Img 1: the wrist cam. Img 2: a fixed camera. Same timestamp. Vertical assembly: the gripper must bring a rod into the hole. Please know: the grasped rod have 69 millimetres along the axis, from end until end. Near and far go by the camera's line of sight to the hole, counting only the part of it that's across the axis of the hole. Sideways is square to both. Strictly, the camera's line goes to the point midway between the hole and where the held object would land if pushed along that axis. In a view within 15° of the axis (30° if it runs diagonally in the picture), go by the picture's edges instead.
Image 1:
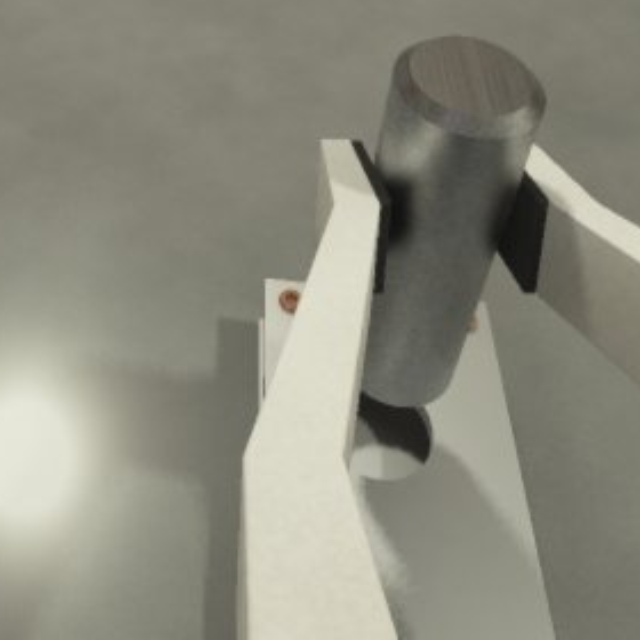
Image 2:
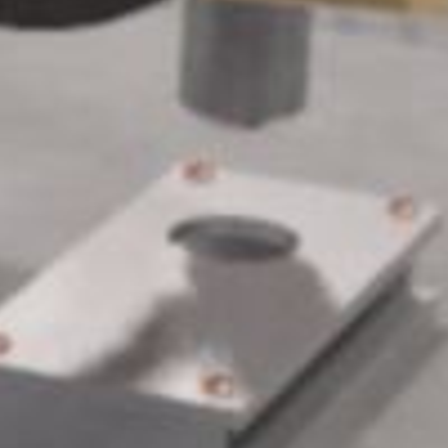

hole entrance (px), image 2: (234, 238)
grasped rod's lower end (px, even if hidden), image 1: (392, 358)
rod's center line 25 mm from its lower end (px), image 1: (416, 271)
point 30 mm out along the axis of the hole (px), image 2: (244, 60)
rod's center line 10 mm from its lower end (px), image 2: (245, 52)
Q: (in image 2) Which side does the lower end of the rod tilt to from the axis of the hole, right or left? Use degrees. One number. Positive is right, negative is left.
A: 0
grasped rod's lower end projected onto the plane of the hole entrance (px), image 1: (374, 422)
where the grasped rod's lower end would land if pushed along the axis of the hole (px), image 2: (234, 238)
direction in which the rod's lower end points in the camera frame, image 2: [-0.02, 0.92, 0.40]
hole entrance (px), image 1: (374, 422)
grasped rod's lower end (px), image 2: (241, 112)
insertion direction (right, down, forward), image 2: [-0.02, 0.92, 0.40]
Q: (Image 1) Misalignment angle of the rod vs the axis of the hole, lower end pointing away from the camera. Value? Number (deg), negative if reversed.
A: 0
